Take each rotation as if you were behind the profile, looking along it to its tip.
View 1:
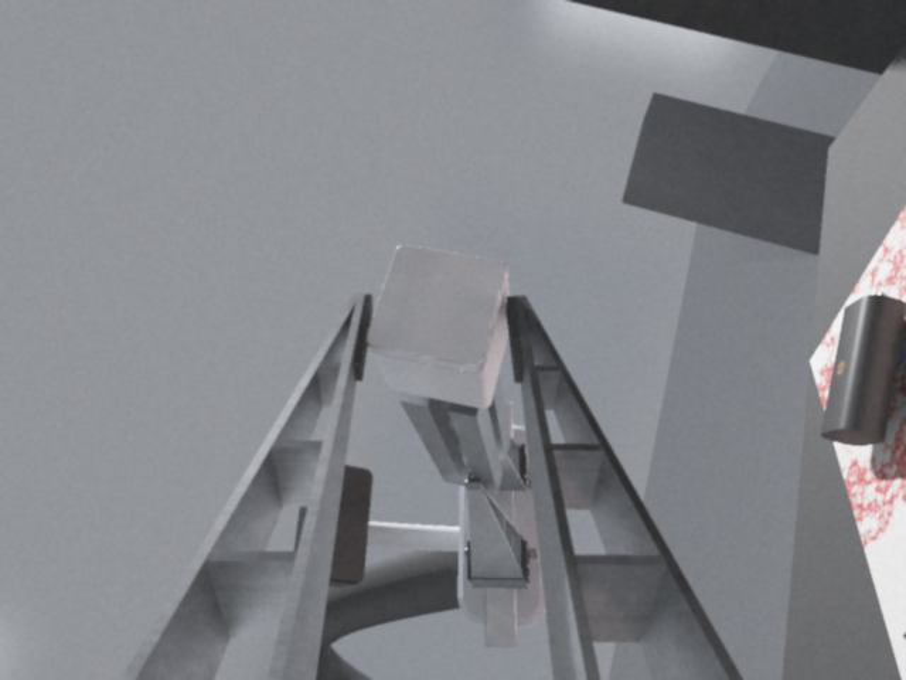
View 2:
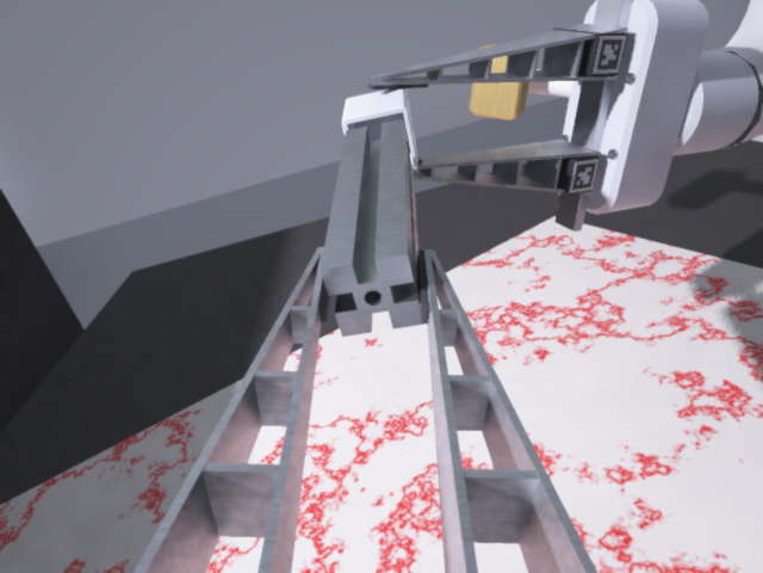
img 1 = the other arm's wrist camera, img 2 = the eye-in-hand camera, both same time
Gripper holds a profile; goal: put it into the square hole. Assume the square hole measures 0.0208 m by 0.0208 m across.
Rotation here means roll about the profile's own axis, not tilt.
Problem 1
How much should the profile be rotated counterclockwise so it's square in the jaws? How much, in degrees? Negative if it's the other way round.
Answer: -13.7
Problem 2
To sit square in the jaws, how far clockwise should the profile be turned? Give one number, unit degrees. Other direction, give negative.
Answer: +13.7
